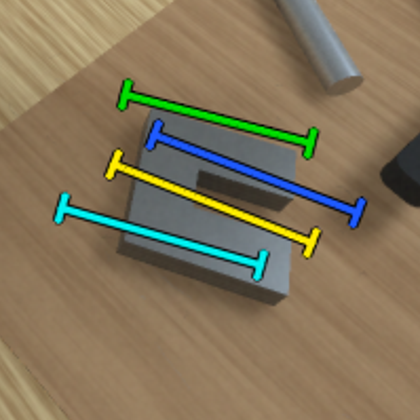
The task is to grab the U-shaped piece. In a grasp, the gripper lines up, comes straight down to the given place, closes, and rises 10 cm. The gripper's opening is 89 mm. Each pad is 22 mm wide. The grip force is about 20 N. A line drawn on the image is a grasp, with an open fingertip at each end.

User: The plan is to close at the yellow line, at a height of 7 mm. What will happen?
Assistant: It's held firmly, and lifts cleanly.
